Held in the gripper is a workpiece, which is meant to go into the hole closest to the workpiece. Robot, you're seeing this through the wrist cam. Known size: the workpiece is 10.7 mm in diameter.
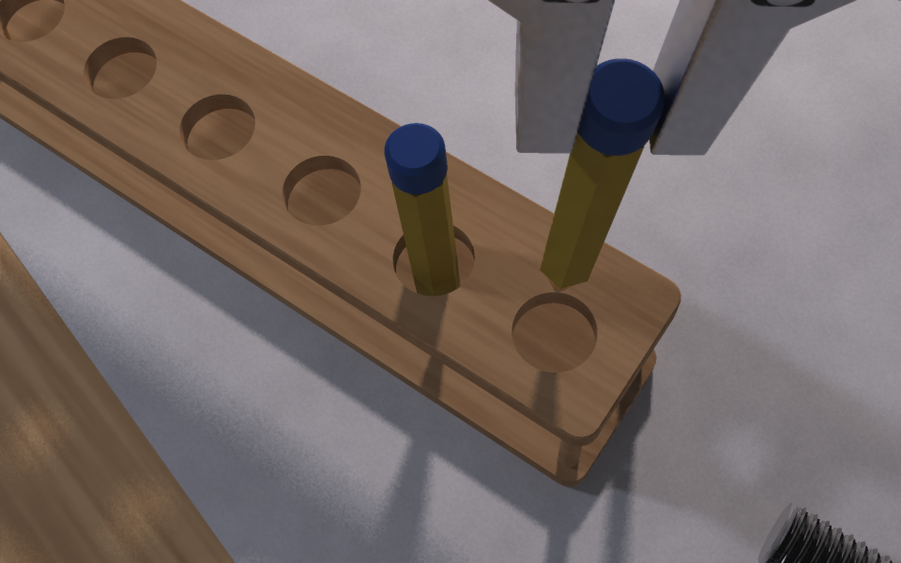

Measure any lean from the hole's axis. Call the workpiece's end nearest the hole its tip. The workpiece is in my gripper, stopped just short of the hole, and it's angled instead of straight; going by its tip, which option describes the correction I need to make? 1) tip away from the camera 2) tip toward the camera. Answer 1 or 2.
2

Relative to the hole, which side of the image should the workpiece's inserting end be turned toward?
Right

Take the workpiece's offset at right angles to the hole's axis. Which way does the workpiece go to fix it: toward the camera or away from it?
Toward the camera, 8.3 mm.

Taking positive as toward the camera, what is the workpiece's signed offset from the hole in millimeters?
-8.3 mm

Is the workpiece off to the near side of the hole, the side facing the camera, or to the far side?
far
